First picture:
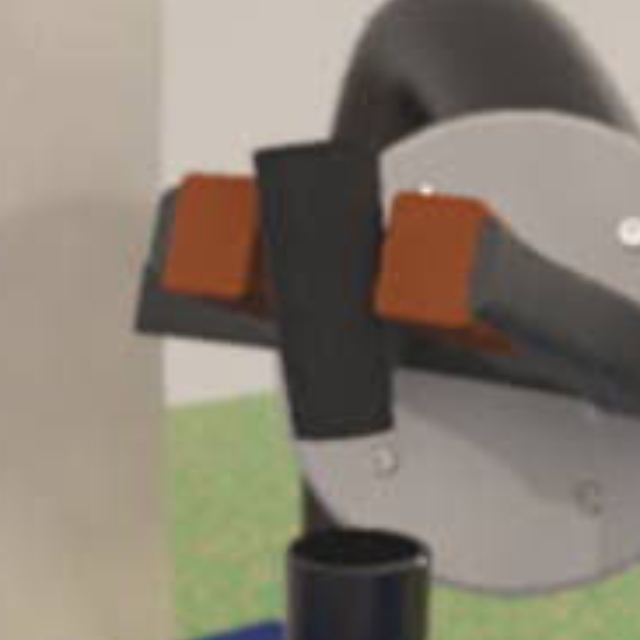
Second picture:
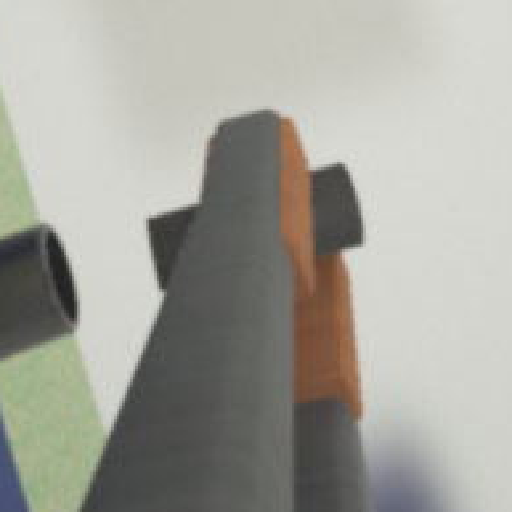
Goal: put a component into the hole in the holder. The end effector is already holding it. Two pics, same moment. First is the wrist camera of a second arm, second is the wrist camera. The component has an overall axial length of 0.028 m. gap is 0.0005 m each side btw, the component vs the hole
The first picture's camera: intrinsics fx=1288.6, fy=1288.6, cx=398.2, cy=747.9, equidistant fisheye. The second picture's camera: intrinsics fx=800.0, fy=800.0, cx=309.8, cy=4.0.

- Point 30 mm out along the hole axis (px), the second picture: [275, 198]
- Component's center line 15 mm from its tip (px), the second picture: [259, 227]
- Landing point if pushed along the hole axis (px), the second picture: [66, 286]
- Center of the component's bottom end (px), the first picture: [343, 431]
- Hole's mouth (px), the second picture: [62, 275]
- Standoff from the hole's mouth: 12 mm
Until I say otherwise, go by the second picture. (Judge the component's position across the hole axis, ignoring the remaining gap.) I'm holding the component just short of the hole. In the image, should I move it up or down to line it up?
up
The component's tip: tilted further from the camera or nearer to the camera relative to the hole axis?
Nearer
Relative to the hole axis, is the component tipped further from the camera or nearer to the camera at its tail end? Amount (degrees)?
4° further
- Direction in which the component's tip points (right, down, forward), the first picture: [0.09, 0.91, 0.41]
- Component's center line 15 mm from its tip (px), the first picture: [328, 280]
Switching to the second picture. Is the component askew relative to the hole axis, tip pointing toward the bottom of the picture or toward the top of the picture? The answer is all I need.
Up
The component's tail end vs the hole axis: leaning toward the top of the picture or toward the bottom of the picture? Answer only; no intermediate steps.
Down
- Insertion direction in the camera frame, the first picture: [-0.03, 0.89, 0.45]
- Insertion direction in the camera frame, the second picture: [-0.94, 0.31, -0.16]
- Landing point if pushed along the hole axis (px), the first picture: [341, 544]
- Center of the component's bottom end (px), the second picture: [152, 255]
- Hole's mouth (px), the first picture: [358, 547]
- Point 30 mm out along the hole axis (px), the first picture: [365, 248]
